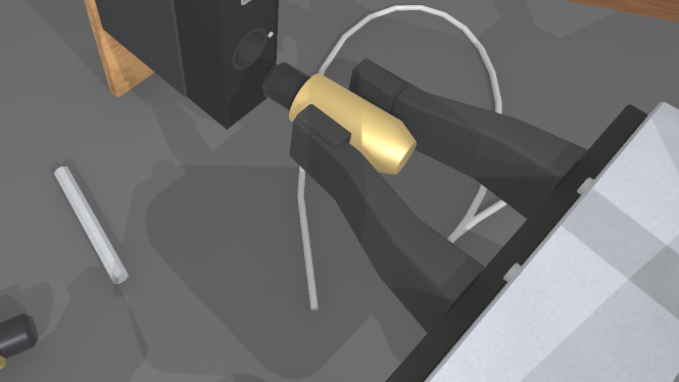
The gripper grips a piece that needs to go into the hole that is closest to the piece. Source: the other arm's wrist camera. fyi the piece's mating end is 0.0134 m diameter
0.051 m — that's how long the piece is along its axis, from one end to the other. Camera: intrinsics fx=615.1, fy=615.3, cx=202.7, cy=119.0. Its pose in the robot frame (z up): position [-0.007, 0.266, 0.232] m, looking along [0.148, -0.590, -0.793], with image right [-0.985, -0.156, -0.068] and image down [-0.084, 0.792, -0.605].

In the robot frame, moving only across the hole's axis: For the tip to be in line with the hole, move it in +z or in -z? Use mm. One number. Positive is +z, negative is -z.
6
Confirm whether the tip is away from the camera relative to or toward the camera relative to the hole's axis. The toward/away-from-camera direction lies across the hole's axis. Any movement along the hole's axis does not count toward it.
Away
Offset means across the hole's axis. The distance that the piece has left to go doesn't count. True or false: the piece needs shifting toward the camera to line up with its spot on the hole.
True
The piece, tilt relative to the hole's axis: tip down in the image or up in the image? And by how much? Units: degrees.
4° down
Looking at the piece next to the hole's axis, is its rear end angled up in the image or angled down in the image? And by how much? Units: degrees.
4° up
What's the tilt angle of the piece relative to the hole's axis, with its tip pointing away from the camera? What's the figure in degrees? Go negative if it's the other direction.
-5
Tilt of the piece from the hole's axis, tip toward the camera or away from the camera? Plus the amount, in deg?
5° toward
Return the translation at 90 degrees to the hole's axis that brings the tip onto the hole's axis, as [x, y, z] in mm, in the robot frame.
[0.1, 0.1, 6.0]
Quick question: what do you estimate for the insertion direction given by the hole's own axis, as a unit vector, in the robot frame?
[0.78, -0.63, 0.00]
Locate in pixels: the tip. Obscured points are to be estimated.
x=271, y=76
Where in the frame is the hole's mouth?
x=249, y=49
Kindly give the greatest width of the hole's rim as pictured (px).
42
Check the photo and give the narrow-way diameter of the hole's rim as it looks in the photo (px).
21
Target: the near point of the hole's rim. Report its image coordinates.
x=241, y=42
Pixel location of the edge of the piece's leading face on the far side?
x=275, y=79
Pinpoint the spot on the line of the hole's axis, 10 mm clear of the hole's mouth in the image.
x=271, y=64
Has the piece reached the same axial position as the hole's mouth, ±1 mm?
No
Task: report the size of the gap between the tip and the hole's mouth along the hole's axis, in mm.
10
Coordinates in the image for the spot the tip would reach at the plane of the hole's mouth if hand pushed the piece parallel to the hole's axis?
x=250, y=61
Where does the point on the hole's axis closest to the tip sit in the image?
x=271, y=65
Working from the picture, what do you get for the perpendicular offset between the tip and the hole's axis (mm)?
6
